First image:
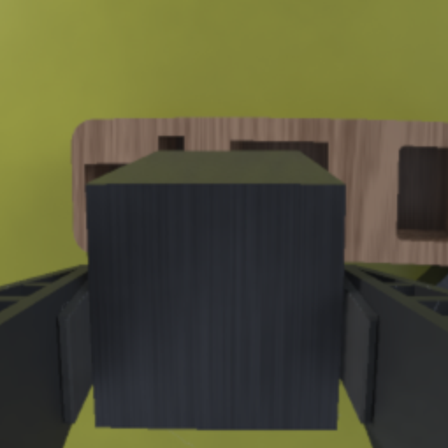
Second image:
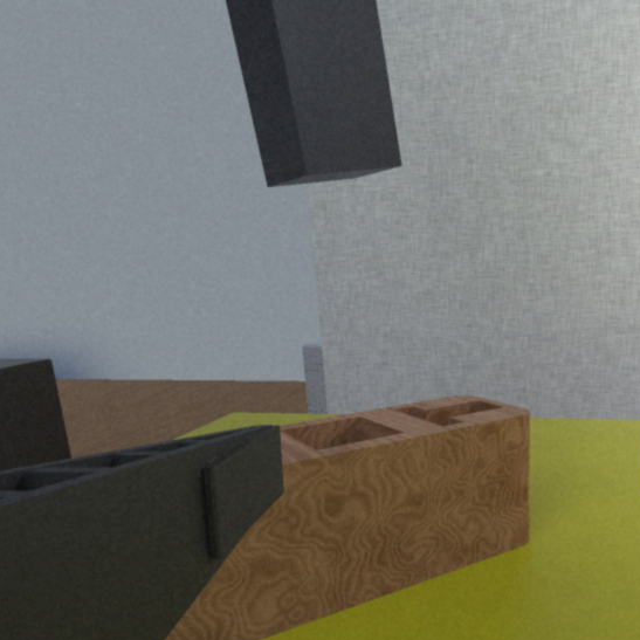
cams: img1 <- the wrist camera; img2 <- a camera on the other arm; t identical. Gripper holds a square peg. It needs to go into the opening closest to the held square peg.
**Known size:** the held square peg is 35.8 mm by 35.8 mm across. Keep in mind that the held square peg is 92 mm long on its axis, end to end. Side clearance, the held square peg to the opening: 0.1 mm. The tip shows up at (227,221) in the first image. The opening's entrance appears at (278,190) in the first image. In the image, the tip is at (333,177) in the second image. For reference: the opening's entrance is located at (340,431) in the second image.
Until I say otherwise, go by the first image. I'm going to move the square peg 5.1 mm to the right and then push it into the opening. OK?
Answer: Not yet. Tilt the square peg's rear end 7° to the left, pivoting on its tip. Then make that move, and slide it straight in.
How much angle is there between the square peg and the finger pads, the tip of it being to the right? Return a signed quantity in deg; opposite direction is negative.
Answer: 2
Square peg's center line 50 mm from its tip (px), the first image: (222,257)
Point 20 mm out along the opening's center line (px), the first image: (274,195)
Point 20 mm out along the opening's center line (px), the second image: (336,381)
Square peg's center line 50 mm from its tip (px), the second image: (302,13)
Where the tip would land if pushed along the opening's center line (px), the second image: (352,429)
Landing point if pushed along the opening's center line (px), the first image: (265,189)
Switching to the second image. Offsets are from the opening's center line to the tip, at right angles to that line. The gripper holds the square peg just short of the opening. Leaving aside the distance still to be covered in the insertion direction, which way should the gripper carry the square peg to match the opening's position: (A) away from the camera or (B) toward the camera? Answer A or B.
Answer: B
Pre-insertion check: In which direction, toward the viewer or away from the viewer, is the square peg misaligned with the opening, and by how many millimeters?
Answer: Away from the viewer, 2.2 mm
